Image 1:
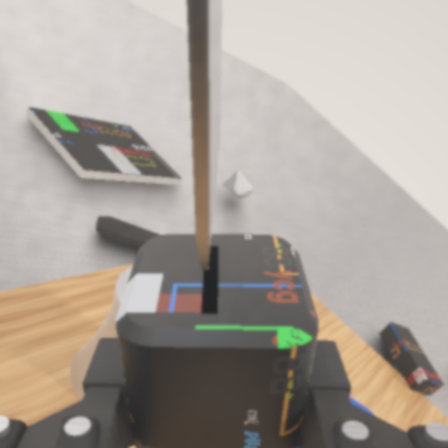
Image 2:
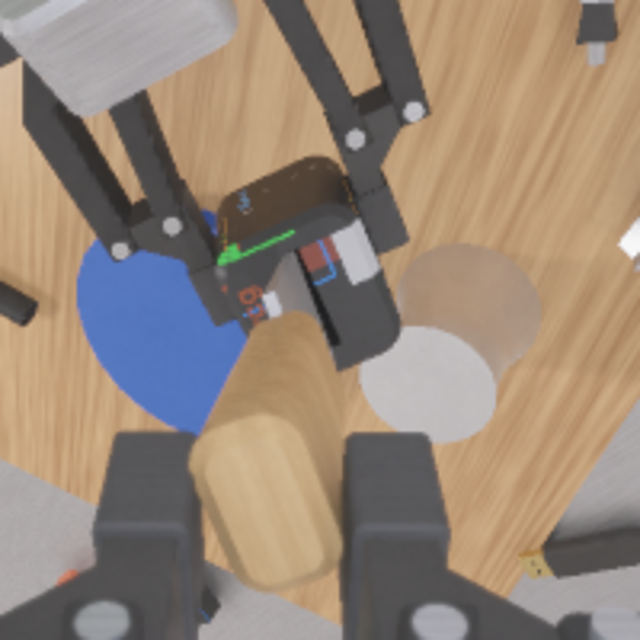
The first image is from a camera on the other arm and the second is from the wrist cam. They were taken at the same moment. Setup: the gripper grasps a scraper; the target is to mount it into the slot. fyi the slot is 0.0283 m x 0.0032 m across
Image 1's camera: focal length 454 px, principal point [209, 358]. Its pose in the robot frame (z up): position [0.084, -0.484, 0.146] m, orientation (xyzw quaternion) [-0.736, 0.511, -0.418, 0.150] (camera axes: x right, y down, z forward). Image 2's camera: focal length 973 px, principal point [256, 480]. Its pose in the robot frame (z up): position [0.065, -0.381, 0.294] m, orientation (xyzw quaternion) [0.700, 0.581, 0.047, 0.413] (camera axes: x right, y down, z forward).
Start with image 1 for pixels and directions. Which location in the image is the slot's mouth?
[210, 275]

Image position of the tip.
[209, 221]

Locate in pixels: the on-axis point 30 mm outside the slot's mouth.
[211, 111]

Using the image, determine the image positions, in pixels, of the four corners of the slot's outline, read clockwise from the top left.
[204, 245], [218, 245], [218, 314], [200, 314]

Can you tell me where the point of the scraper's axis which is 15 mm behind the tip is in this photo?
[208, 140]

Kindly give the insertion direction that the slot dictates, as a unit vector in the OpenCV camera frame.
[0.00, 0.78, 0.63]

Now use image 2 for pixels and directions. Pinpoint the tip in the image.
[311, 304]

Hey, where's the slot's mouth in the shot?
[315, 299]

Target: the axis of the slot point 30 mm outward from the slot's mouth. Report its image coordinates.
[326, 355]

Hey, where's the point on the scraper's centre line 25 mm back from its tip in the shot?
[307, 324]

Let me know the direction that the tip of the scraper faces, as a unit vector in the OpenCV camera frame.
[0.09, -0.33, 0.94]

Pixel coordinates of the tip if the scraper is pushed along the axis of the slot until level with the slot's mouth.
[307, 281]

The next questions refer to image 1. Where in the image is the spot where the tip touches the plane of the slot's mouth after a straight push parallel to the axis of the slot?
[209, 288]

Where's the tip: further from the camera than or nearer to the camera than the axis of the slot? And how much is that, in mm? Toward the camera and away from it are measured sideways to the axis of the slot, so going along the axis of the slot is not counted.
5.2 mm nearer

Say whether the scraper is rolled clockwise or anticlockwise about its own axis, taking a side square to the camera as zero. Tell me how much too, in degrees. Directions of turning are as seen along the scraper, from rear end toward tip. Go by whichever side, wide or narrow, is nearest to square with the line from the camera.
4° clockwise

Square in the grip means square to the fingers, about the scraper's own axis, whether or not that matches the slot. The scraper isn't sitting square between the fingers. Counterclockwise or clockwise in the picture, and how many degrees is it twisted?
Counterclockwise, 22°

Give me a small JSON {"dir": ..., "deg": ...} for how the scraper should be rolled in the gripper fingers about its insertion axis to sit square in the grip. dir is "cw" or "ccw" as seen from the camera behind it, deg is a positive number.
{"dir": "cw", "deg": 22}

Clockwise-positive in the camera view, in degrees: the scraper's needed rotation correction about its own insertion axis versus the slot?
-3°

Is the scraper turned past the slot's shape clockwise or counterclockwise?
clockwise

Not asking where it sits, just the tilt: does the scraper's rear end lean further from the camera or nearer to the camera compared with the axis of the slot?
Nearer

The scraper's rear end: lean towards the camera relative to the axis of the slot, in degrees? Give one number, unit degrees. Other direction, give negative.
17

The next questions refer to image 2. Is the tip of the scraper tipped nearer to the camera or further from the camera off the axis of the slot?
Further
